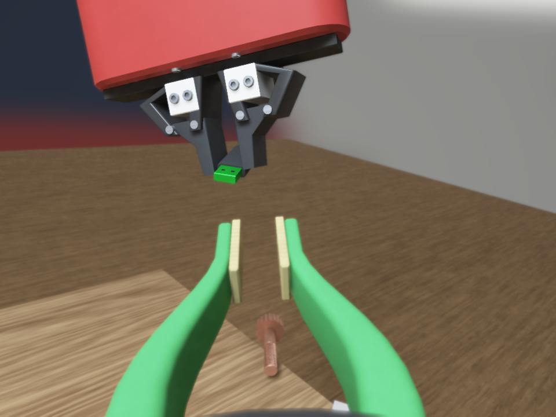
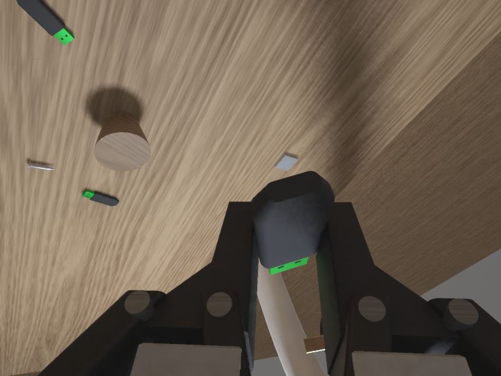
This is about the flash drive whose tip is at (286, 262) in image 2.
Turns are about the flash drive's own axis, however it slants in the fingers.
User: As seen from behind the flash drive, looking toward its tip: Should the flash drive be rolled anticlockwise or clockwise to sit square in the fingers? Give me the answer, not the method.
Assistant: clockwise
